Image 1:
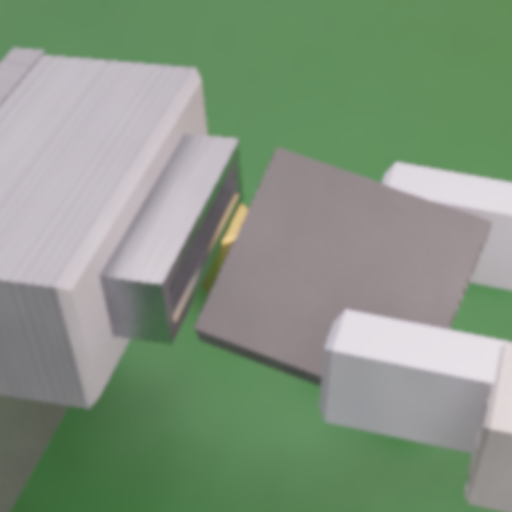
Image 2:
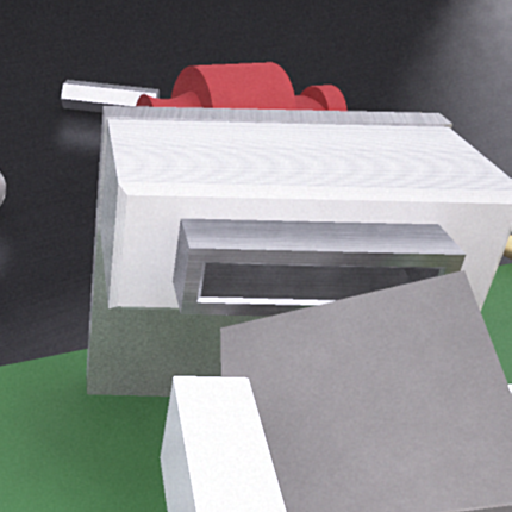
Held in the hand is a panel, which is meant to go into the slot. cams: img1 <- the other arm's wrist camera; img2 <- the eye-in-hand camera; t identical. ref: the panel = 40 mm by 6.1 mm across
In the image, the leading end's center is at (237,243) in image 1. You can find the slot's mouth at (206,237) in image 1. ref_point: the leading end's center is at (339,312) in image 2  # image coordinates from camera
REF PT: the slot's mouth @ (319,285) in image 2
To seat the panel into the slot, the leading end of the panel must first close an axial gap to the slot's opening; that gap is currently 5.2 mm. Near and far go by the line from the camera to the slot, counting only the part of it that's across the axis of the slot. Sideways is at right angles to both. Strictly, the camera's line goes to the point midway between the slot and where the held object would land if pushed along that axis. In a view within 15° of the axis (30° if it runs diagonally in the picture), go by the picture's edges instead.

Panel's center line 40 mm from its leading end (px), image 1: (431,314)
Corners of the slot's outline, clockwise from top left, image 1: (235,162), (238,194), (175,319), (170,287)
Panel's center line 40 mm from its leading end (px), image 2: (375,508)
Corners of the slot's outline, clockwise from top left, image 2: (206,264), (441,270), (429,304), (200,299)
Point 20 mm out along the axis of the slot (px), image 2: (355,350)
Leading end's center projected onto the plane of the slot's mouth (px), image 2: (330,297)
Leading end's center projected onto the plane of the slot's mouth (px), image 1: (212,240)

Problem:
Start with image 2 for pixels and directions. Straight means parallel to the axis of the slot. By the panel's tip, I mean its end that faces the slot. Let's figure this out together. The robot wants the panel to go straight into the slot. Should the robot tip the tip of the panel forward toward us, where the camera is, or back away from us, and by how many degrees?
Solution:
Back away from us, 3 degrees.

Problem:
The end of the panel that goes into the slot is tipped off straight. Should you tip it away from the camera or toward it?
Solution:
away

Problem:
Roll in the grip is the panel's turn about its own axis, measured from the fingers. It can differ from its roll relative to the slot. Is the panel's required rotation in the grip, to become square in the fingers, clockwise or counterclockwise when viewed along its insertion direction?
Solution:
Clockwise

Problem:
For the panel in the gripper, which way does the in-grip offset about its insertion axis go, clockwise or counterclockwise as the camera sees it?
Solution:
counterclockwise

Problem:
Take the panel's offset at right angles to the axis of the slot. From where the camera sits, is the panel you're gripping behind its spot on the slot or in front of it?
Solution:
Behind

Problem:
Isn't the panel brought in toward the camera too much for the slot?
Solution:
No

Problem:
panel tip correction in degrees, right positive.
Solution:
-12

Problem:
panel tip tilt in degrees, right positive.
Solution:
12

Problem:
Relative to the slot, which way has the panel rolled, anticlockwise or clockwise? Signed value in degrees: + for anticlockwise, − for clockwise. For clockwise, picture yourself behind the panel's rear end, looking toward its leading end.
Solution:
+27
